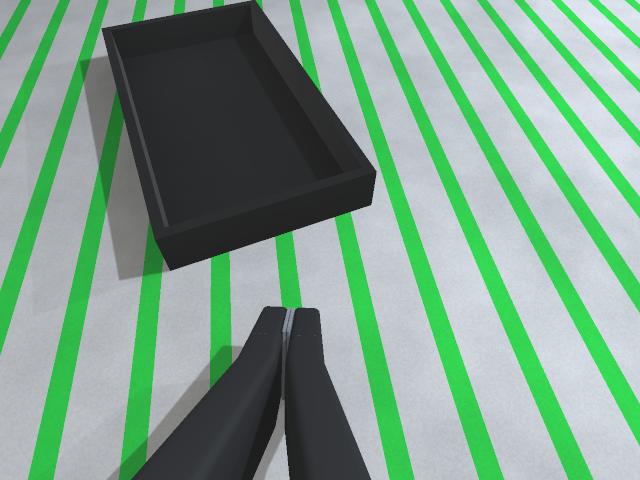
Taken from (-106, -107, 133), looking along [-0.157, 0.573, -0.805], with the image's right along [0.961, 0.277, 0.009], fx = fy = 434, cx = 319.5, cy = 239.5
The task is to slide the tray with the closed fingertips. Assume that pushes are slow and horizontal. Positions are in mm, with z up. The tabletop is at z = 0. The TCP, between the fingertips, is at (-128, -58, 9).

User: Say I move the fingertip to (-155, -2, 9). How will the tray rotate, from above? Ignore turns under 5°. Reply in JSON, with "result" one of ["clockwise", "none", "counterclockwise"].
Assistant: {"result": "none"}
